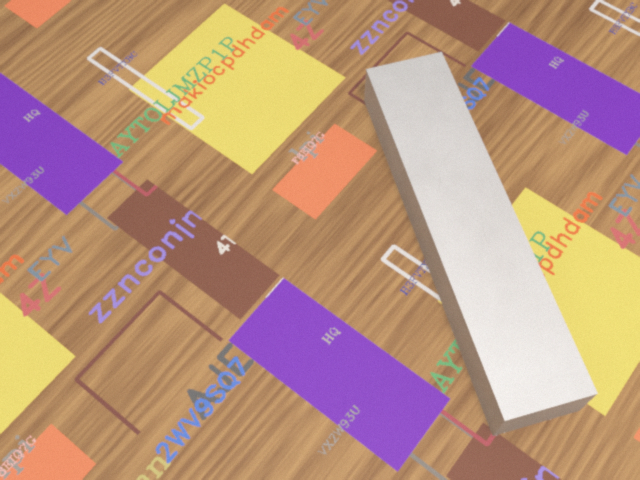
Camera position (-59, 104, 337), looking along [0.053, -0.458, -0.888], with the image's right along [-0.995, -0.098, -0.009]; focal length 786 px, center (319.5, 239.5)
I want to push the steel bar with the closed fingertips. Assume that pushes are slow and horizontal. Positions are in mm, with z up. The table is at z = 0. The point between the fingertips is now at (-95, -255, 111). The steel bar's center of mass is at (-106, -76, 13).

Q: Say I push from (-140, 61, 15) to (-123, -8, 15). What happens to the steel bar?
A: It slides along with almost no turn.
